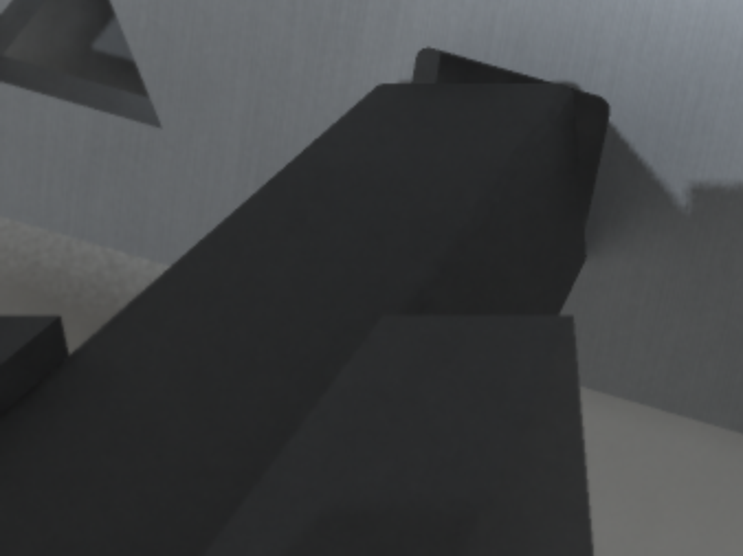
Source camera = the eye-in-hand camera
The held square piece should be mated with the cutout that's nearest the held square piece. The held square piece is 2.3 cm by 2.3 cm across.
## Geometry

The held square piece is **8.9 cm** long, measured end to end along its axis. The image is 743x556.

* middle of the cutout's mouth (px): (497, 165)
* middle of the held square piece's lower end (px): (481, 177)
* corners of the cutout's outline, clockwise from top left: (417, 43), (613, 99), (574, 281), (387, 227)
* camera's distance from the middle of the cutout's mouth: 17.0 cm
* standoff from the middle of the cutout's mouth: 2.9 mm
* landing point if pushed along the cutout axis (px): (491, 169)
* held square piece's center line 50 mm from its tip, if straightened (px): (246, 366)
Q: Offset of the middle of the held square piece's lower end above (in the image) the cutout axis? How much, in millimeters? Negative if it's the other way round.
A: -0.6
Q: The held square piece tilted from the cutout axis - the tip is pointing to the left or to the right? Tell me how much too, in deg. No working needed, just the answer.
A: left, 6°
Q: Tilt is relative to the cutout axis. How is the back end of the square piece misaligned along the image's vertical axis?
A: Tilted down
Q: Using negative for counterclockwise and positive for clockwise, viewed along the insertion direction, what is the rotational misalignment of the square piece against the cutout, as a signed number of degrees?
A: -15°
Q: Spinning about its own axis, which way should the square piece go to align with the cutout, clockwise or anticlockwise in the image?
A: It should go clockwise.
